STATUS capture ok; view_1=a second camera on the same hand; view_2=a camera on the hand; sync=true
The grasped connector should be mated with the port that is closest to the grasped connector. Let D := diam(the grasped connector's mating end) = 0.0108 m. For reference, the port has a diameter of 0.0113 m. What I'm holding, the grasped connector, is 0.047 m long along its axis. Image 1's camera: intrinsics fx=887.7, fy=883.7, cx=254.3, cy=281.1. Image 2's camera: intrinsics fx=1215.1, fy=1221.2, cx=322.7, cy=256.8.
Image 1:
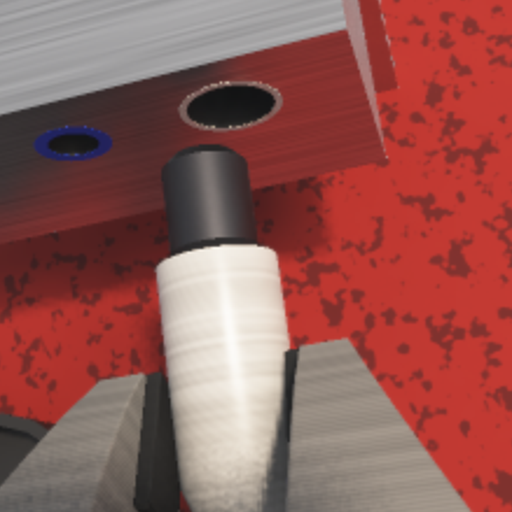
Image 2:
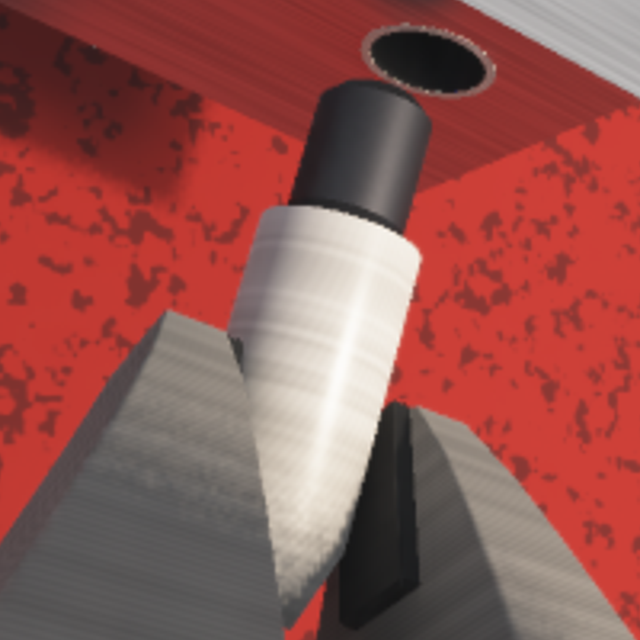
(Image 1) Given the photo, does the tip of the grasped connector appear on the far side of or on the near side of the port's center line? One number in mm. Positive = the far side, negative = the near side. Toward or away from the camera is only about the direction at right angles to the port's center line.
0.3
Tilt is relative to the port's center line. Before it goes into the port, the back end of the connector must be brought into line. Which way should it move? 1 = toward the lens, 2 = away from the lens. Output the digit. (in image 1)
1
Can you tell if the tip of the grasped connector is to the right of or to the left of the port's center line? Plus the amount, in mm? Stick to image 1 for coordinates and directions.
Left, 4.3 mm
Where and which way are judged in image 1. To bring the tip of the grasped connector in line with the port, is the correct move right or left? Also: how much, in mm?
Right, 4.3 mm
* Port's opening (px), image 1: [231, 107]
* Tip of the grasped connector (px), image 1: [202, 156]
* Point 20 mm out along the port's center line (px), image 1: [250, 256]
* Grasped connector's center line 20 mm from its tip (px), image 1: [222, 311]
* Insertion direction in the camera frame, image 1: [-0.12, -0.95, 0.28]
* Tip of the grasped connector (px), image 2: [379, 98]
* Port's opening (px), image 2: [427, 62]
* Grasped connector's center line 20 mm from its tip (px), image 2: [322, 303]
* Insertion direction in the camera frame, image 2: [0.24, -0.92, 0.32]
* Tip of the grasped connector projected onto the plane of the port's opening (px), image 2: [394, 41]
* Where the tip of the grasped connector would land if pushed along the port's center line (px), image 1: [197, 112]
